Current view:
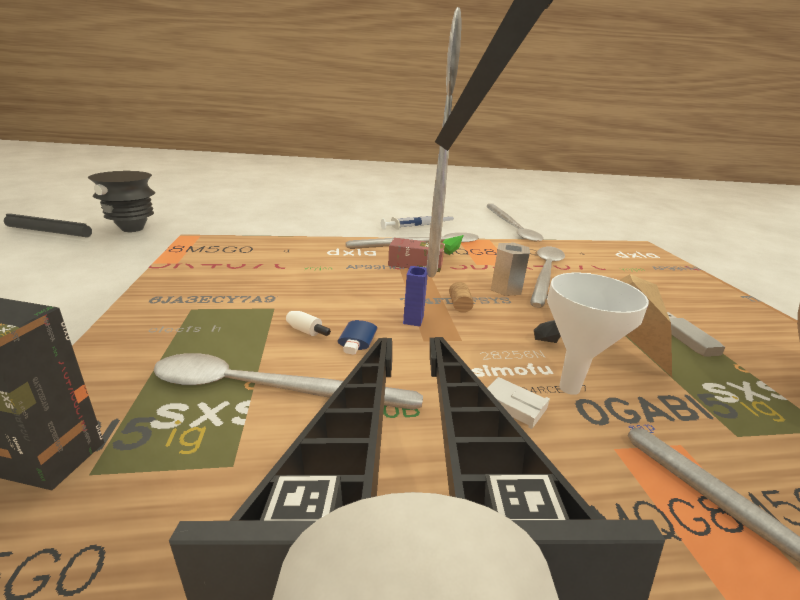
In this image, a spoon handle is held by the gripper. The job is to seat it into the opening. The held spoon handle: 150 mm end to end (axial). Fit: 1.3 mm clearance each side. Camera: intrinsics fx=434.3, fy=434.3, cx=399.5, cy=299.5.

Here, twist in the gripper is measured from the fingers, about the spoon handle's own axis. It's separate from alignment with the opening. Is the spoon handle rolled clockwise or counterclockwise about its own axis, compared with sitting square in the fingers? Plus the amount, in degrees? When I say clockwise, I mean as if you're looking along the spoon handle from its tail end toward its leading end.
Unclear from this view: probably between 17.0° clockwise and 11.0° counterclockwise. A closer look or another angle would help.

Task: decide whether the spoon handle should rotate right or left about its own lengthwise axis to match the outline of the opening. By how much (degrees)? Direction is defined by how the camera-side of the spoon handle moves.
Can't tell exactly from this view: somewhere between 20.0° left and 9.0° right. I'd look again from closer, or from another side.

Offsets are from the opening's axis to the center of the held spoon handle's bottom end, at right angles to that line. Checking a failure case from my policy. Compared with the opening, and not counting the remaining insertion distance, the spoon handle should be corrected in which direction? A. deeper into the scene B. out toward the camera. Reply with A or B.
A

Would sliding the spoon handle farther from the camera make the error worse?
No

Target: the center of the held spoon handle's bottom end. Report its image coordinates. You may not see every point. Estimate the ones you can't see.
(431, 275)

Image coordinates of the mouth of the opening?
(417, 271)

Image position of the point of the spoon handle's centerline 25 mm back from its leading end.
(435, 239)

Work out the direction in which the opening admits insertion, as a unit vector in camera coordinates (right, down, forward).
[-0.06, 0.89, 0.45]

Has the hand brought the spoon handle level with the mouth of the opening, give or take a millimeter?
Yes

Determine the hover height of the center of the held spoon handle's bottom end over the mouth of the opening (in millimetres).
0.1

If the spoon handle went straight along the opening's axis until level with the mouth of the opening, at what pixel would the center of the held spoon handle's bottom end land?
(431, 275)
